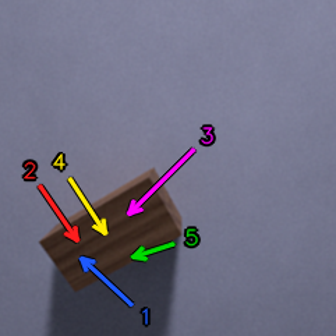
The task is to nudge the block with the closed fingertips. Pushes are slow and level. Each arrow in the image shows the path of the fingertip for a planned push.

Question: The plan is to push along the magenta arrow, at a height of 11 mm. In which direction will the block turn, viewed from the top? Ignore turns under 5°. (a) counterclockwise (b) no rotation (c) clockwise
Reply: b
